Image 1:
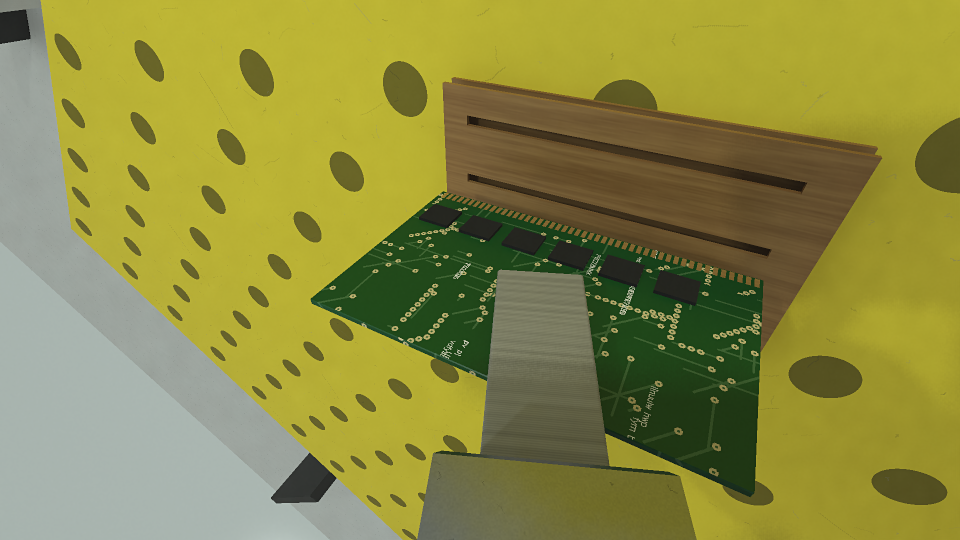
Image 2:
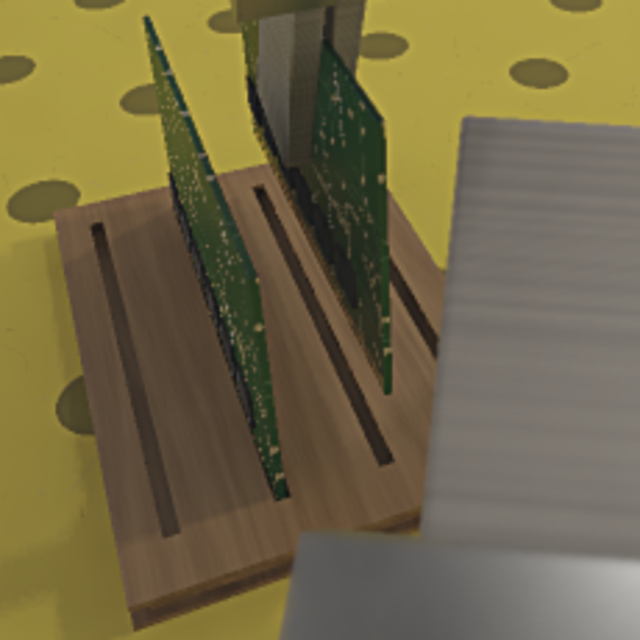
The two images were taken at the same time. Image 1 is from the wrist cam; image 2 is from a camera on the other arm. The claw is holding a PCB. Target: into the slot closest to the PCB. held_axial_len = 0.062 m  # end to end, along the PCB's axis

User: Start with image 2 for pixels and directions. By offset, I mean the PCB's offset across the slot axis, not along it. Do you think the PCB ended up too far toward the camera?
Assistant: No
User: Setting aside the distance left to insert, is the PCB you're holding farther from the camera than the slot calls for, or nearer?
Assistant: Farther
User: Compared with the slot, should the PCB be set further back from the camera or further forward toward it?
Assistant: Further forward
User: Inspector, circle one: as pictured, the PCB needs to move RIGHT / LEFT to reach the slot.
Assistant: Left
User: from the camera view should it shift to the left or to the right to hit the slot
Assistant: to the left
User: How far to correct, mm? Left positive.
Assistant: 1 mm
